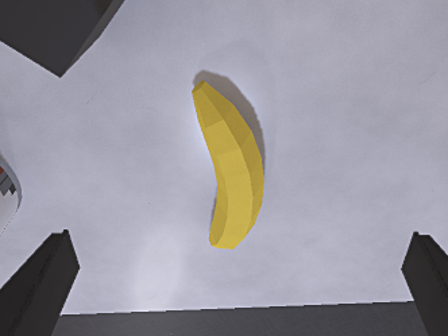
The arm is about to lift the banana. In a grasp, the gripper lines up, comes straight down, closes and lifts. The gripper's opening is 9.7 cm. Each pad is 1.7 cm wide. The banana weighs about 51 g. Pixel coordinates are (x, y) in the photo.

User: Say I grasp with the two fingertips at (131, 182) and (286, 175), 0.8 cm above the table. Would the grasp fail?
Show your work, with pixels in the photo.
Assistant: Way in: clear.
The fingers overlap it by 1.7 cm from their tips.
Width at the pads: 2.9 cm
Once gripped, the pads press on it head-on.
Weight: about 51 g
Center of mass: (232, 181), 0.5 cm horizontally from the middle of where it's gripped
The pads can hold that.
Answer: No.
